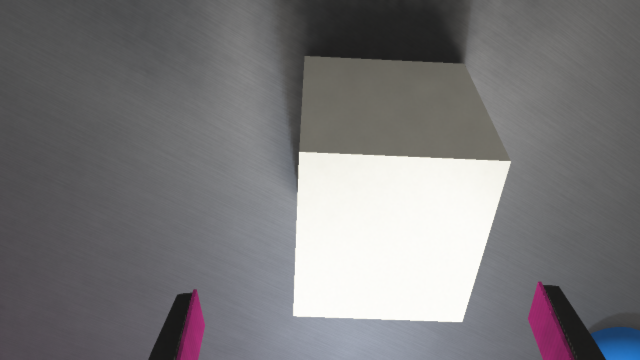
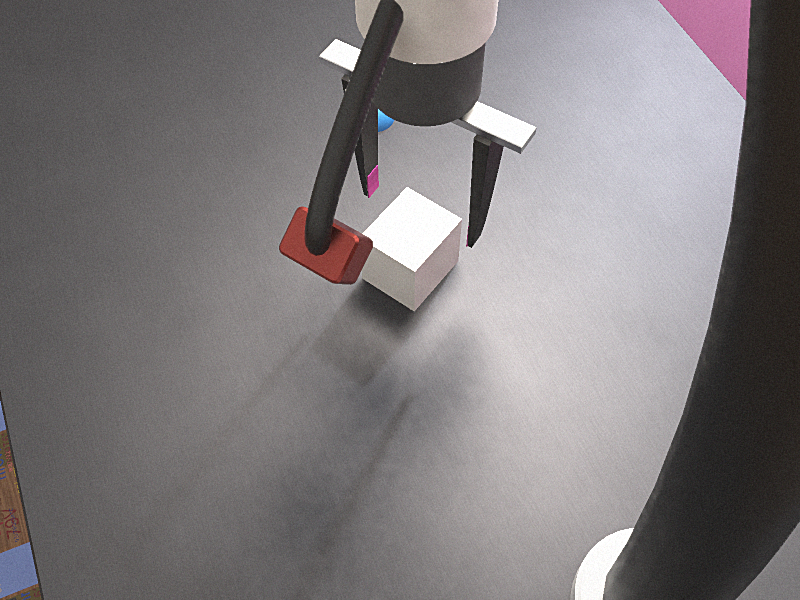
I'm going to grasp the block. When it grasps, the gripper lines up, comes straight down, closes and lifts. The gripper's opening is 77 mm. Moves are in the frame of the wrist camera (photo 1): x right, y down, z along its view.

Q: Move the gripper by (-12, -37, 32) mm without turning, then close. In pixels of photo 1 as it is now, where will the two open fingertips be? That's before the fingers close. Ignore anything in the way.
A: (182, 153) and (448, 146)

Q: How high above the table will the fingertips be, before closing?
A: 21 mm

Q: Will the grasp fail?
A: Yes.

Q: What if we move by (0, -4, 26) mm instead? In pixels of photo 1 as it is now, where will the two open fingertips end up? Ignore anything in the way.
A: (220, 271) and (497, 265)
